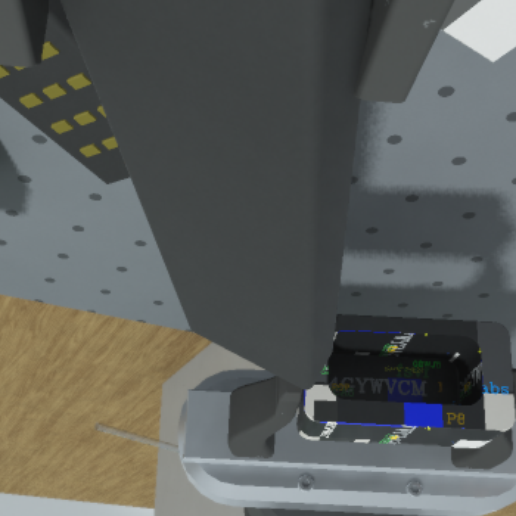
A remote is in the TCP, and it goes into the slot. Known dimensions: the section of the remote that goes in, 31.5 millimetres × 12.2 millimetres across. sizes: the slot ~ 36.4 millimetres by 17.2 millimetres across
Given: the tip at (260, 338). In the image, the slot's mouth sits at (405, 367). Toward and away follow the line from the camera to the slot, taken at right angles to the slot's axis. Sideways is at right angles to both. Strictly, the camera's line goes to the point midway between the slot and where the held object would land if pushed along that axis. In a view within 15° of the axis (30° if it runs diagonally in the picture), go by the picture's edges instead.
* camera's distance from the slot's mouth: 19.0 cm
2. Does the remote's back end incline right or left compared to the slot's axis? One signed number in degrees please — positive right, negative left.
-5
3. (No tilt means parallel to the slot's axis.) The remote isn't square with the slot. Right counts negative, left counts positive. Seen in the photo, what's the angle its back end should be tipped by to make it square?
-5°
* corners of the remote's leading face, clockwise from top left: (215, 289), (331, 348), (308, 389), (191, 328)
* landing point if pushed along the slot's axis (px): (258, 351)
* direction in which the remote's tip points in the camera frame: [0.08, 0.32, 0.94]
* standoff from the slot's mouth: 10 mm
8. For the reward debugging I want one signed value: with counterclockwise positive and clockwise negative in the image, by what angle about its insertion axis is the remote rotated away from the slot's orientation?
-27°
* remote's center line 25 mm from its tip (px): (253, 296)
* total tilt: 5°
